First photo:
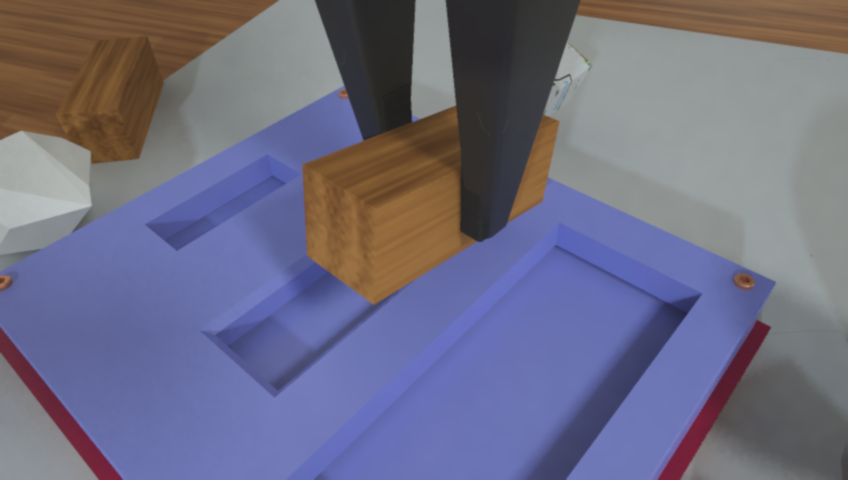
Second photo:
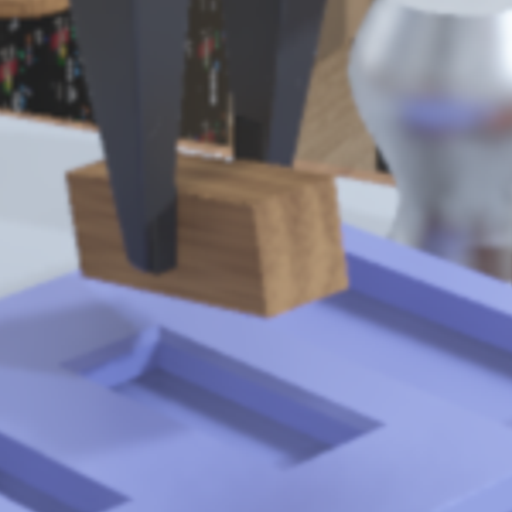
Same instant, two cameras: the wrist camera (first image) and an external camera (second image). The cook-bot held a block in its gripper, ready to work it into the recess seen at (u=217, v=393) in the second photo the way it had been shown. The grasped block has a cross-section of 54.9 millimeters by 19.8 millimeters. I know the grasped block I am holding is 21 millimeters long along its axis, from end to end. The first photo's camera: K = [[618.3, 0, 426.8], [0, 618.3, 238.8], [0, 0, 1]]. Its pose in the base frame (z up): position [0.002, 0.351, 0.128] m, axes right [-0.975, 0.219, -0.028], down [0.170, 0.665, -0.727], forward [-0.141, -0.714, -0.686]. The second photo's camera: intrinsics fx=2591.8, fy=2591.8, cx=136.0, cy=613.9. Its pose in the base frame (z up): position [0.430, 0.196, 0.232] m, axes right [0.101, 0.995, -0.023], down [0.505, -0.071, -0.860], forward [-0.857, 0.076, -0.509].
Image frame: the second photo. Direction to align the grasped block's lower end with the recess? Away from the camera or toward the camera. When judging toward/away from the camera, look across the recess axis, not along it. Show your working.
The second photo: leading end at [210, 282], recess at [217, 393]
The first photo: leading end at [434, 226], recess at [343, 279]
Let g be the gap along the axis, d the offset away from the second photo's camera, and s the offset to the right in the second photo
s ≈ -1.2 mm
In the second photo it looks 20.9 mm out along the axis: 0.9 g + 0.44 d = 20.9
In the first photo it looks 21.7 mm across the axis (right is positive): 0.99 d - 0.13 s = 21.7
Solving: g = 12.6 mm, d = 21.8 mm
Answer: Toward

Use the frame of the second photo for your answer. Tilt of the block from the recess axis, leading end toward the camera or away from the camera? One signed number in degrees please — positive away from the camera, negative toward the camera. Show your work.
If it were straight, the block would be seen about 67° from end-on
It's seen about 73° from end-on
Its upper end leans 73 - 67 = 6° away from the camera, so its leading end points toward the camera
Answer: -6

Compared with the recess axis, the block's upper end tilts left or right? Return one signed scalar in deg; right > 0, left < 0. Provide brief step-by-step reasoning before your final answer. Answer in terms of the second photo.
Leading end at [210, 282]
20 mm back along its center line: [196, 179]
If it were straight, that would be at [209, 182]
The difference has a component of 13.1 px left
At about 5.41 px/mm, that's 13.1 / 5.41 = 2.4 mm
Its upper end leans asin(2.4 / 20) = 7° that way, so its leading end points right
Answer: -7

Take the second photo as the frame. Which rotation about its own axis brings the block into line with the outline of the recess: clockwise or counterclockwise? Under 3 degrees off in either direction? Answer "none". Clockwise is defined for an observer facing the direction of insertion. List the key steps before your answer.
Across its leading end, its midline runs from [170, 297] to [249, 267]
Matched to the recess, that would run from [171, 298] to [248, 267]
So it's rolled about 2° clockwise
Answer: none
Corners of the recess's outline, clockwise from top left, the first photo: [212, 329], [393, 199], [457, 235], [276, 385]
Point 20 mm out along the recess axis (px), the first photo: [331, 213]
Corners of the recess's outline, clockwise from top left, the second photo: [72, 364], [157, 330], [371, 424], [284, 463]
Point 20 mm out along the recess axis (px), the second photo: [217, 293]
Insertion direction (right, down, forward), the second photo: [0.02, 0.86, 0.51]
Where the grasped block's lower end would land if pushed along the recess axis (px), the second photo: [211, 344]
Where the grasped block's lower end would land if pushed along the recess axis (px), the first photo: [435, 266]

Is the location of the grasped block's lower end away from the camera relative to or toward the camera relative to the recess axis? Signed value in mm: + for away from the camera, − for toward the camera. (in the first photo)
0.8
